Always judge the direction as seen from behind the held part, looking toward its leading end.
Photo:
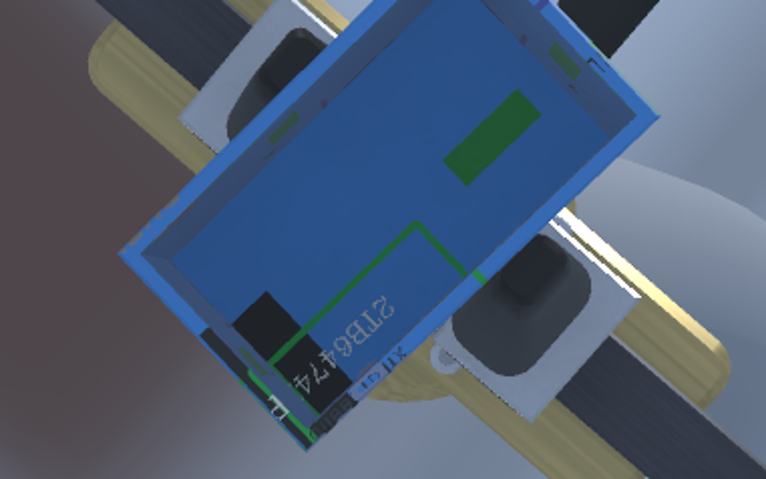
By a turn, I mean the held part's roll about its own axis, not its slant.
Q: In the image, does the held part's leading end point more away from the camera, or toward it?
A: Toward

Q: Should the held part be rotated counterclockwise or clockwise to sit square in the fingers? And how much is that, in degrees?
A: Clockwise, 6 deg

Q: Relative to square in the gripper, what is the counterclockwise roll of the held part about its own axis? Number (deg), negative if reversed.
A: 6
